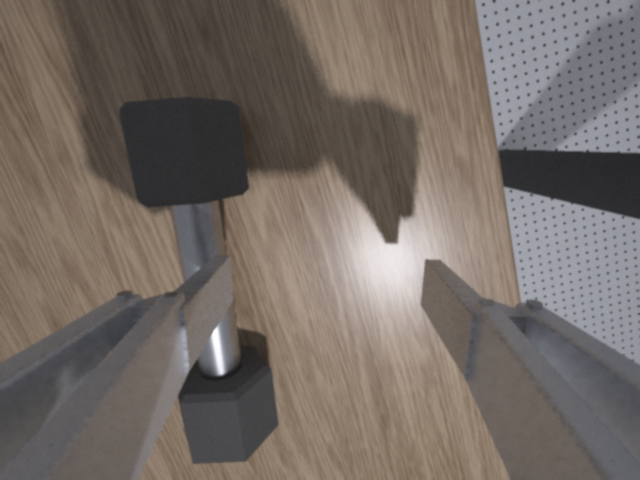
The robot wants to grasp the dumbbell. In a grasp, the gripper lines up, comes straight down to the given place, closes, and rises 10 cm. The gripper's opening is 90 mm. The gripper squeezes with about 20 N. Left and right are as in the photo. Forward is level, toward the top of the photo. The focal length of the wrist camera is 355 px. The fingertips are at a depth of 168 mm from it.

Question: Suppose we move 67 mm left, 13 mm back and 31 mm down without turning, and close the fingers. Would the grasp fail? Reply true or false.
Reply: false

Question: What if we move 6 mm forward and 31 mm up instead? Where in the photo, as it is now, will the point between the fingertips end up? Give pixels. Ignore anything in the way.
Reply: (326, 296)

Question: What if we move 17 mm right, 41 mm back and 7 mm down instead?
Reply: (359, 349)

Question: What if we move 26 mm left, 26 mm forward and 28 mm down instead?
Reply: (277, 214)

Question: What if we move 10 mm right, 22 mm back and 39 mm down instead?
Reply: (343, 291)

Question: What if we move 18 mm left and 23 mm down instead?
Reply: (294, 264)

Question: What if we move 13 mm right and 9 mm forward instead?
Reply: (355, 263)
